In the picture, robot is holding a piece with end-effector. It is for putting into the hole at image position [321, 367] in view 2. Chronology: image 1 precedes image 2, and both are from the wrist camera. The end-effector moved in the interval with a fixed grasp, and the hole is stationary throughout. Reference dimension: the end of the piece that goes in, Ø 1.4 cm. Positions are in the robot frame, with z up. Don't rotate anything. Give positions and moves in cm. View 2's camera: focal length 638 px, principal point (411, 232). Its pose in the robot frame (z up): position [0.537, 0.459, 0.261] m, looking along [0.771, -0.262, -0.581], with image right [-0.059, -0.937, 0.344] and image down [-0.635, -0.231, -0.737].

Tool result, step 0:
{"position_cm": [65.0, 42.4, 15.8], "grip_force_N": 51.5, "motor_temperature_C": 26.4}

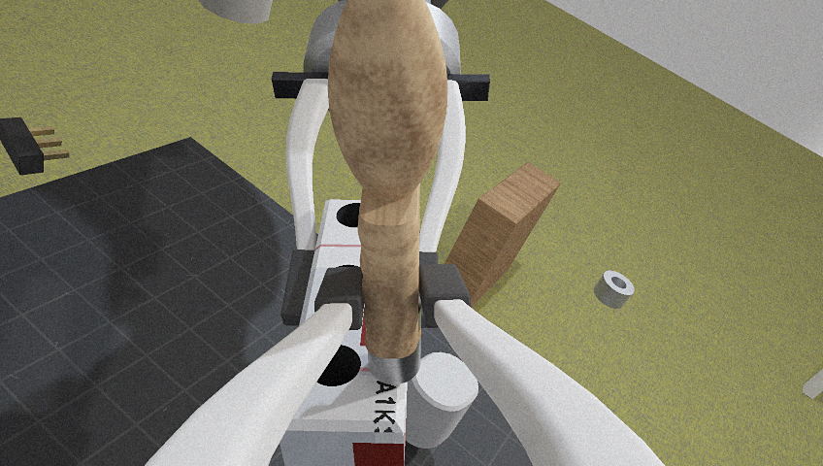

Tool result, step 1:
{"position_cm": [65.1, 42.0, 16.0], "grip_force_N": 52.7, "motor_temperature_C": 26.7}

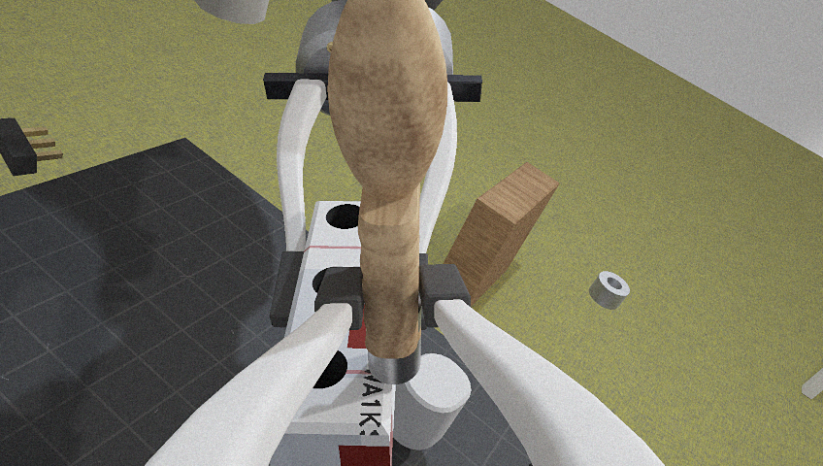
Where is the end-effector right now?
[65.1, 42.0, 16.0]
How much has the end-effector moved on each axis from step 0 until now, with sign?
[0.1, -0.4, 0.2]
